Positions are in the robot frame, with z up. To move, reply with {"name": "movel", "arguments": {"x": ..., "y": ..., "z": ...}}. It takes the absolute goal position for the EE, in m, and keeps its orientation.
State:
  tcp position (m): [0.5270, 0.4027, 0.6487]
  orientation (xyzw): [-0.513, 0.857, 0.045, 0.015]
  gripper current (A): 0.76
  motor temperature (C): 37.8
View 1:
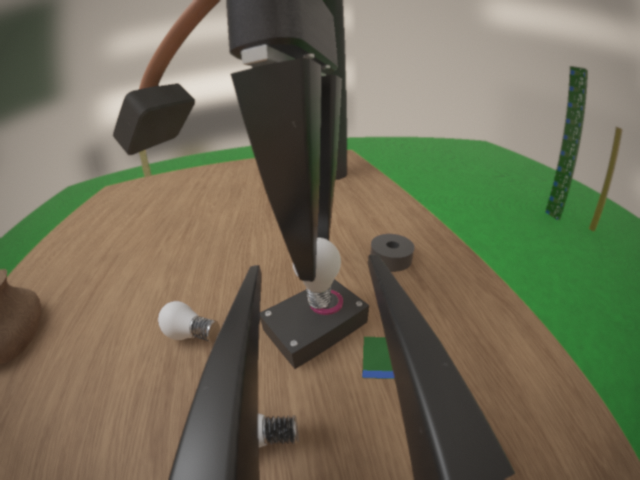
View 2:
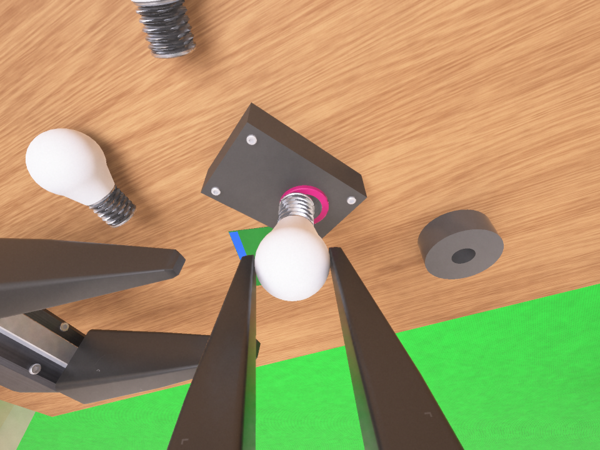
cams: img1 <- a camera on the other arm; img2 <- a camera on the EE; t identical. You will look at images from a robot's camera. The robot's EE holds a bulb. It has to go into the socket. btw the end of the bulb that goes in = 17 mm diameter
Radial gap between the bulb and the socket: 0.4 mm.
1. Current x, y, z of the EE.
[0.5270, 0.4027, 0.6487]
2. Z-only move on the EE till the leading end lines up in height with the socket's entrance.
{"name": "movel", "arguments": {"x": 0.5270, "y": 0.4027, "z": 0.6465}}
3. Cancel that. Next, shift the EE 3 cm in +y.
{"name": "movel", "arguments": {"x": 0.5270, "y": 0.4327, "z": 0.6487}}
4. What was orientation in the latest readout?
[-0.513, 0.857, 0.045, 0.015]
